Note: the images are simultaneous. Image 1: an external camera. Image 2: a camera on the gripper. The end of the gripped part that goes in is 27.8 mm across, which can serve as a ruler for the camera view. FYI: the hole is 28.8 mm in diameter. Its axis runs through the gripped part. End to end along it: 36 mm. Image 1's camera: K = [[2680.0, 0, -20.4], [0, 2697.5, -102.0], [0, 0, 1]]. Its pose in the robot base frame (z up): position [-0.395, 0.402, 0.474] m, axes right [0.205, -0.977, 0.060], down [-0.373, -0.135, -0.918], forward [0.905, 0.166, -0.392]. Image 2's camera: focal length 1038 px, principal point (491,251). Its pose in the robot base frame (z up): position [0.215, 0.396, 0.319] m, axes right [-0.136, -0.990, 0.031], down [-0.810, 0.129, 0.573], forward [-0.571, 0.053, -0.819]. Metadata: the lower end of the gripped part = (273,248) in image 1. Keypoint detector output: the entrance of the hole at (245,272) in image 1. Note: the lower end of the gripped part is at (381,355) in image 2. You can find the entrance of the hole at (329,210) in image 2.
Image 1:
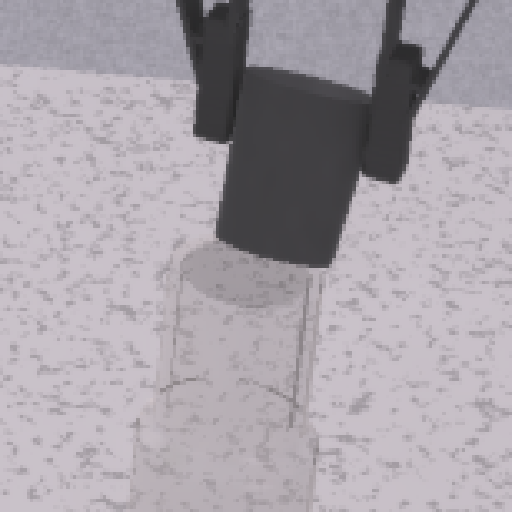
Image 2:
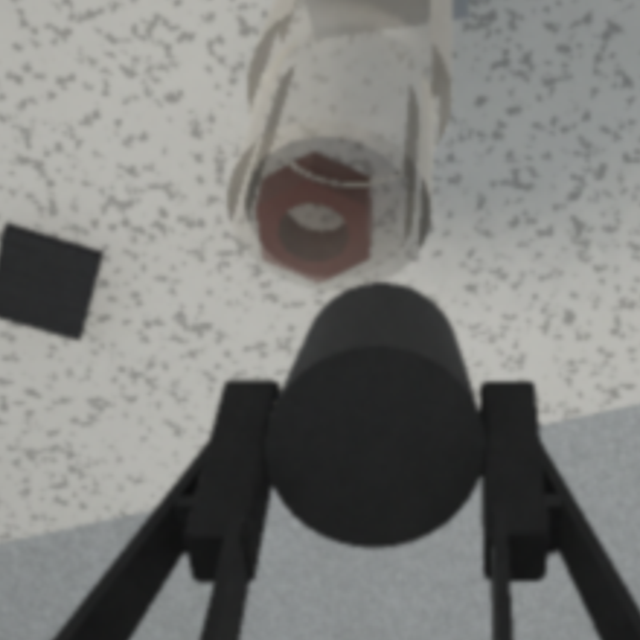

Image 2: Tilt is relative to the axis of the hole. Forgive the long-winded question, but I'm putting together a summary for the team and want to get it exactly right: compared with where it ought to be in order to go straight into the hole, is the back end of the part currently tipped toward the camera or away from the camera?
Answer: Toward

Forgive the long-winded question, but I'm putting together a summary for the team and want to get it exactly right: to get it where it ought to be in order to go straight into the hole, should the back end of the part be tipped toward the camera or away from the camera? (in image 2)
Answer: Away

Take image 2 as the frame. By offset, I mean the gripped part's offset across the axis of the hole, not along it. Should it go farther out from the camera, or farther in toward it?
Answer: Farther in toward the camera, 15.8 mm.

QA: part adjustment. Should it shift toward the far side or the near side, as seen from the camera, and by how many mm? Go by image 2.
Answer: Near side, 15.8 mm

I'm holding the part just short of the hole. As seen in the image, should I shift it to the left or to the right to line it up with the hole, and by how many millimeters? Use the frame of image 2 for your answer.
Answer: To the left, 11.7 mm

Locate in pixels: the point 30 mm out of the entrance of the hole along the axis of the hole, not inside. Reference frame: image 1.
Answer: (259,152)

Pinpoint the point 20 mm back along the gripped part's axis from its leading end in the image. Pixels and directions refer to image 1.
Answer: (295,157)

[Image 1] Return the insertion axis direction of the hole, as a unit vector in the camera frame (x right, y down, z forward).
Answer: [-0.06, 0.92, 0.39]

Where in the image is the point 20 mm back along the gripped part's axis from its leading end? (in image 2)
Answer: (378,403)

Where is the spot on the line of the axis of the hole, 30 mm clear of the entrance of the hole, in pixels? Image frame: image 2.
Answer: (310,320)

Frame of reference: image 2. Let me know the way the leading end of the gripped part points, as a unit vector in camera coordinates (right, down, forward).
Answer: [-0.08, -0.25, 0.96]

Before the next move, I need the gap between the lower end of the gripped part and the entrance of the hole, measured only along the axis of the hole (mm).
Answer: 17.8

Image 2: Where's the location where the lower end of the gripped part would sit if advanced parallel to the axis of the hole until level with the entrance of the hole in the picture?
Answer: (386,291)

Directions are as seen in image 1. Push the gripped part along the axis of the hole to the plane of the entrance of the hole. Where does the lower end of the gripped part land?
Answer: (264,320)
